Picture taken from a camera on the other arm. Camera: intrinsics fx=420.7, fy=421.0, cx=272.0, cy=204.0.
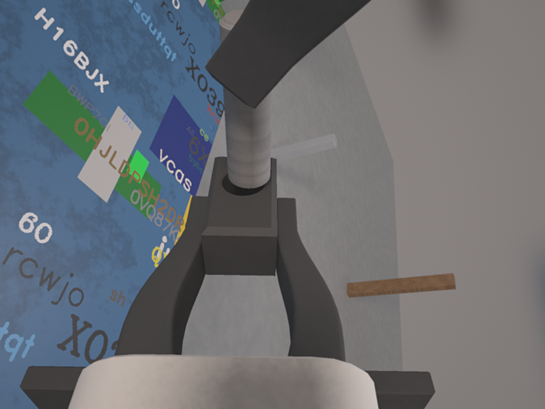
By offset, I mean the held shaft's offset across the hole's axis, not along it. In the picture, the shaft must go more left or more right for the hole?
More left

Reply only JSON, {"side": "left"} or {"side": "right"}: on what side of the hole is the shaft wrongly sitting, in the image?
{"side": "right"}
